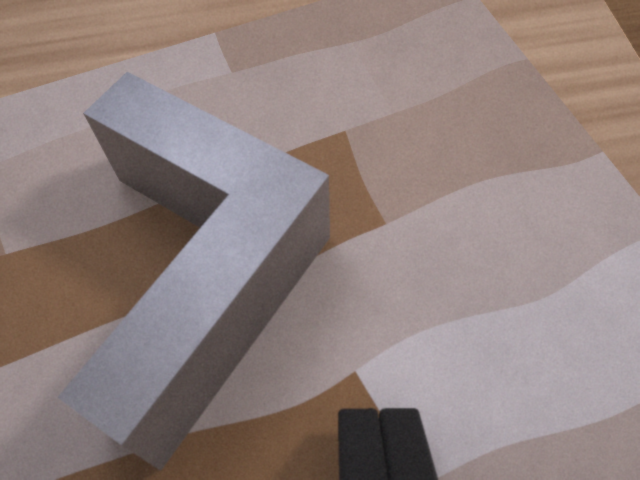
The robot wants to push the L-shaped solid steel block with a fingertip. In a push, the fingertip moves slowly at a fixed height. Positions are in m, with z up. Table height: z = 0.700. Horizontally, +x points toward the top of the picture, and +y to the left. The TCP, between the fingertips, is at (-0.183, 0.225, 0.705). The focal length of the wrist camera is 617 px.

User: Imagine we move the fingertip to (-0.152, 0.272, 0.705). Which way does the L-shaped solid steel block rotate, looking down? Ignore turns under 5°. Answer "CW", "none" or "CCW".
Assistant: CW

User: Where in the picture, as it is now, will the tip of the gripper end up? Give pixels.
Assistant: (189, 301)

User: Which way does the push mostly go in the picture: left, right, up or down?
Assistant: left
